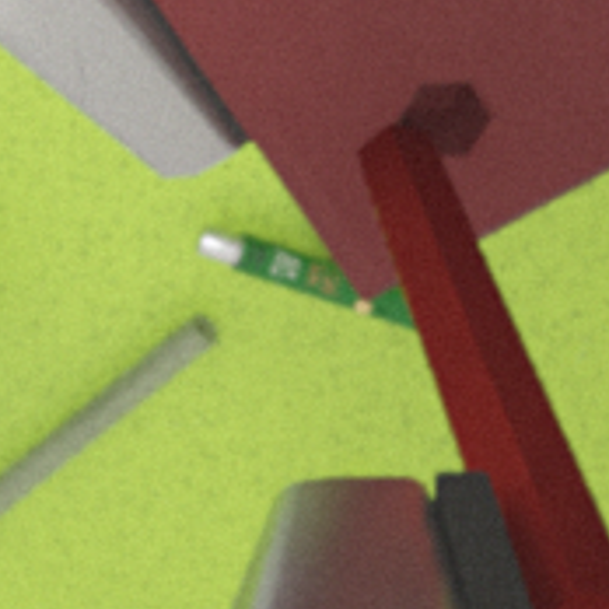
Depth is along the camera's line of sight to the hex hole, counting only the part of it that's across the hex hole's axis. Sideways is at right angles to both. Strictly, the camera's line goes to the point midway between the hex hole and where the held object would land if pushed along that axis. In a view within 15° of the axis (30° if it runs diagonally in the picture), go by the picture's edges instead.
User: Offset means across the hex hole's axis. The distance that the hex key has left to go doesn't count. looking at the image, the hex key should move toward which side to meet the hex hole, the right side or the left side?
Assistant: the right side
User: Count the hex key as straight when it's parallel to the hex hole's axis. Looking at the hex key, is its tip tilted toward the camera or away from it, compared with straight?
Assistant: toward
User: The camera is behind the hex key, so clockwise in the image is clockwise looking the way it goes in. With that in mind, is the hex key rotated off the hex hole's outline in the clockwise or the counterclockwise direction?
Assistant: It's rotated off in the clockwise direction.
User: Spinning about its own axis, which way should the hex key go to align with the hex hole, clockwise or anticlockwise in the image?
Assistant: It should go anticlockwise.
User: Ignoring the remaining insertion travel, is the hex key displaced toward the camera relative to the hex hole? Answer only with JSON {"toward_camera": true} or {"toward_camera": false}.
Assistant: {"toward_camera": false}
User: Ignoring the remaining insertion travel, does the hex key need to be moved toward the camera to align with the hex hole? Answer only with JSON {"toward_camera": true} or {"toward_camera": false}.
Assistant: {"toward_camera": true}
